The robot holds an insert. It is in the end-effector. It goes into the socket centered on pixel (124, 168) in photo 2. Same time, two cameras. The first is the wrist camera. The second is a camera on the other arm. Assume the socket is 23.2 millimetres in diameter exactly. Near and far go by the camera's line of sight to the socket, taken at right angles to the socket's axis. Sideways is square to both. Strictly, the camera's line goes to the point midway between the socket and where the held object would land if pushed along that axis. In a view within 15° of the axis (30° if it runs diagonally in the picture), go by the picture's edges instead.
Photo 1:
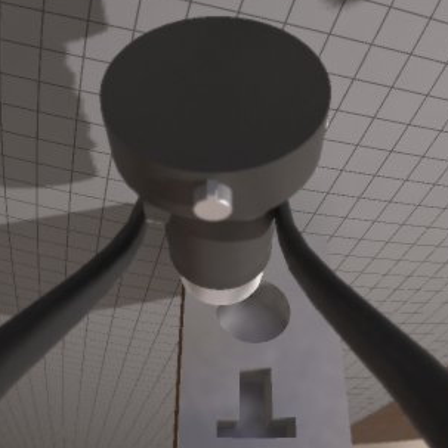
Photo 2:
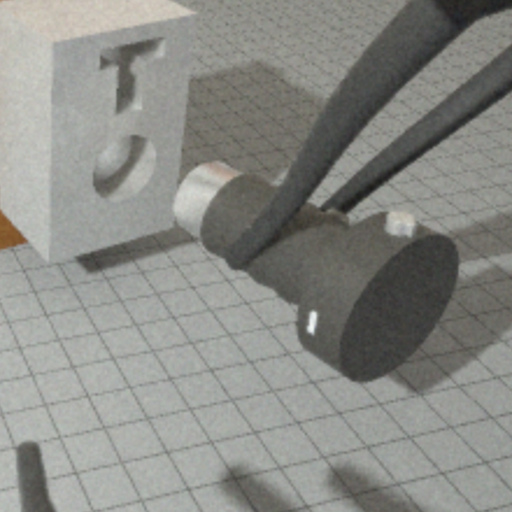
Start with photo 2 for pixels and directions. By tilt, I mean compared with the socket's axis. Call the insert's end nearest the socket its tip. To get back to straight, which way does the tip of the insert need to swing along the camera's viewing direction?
Away from the camera
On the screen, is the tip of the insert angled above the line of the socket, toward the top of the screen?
No
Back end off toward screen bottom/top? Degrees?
Toward screen top, 6°
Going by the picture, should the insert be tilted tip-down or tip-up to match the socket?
tip-up
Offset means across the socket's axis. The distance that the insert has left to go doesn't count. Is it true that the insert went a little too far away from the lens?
Yes
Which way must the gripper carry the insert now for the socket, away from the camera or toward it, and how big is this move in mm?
Toward the camera, 8.9 mm.
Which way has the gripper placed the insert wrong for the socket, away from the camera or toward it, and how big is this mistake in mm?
Away from the camera, 8.9 mm.
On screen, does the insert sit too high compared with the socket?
Yes
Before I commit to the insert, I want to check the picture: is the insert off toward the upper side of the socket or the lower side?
It's off toward the upper side in the picture.
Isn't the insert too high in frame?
Yes
